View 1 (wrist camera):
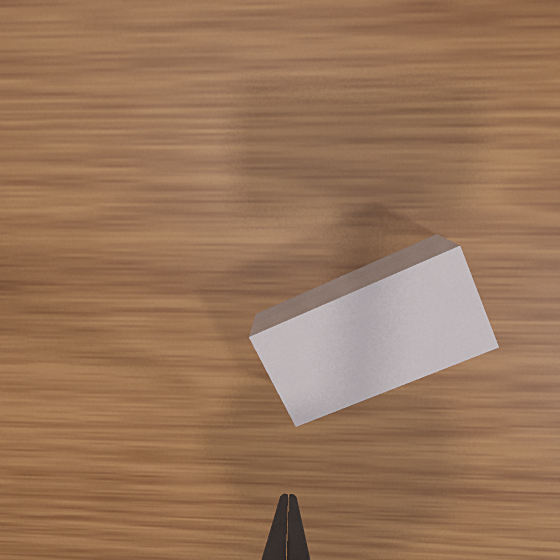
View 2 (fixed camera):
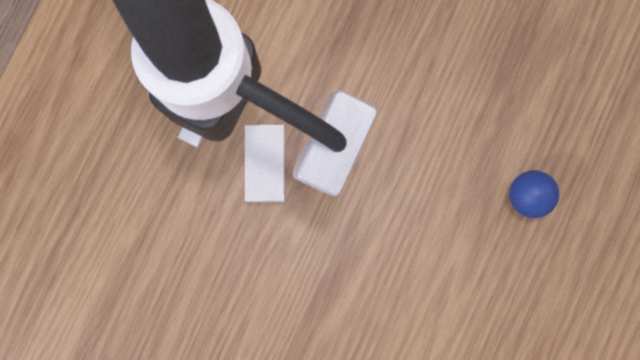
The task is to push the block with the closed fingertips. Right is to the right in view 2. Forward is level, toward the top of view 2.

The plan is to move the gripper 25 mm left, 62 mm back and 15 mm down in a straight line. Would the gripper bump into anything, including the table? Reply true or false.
false
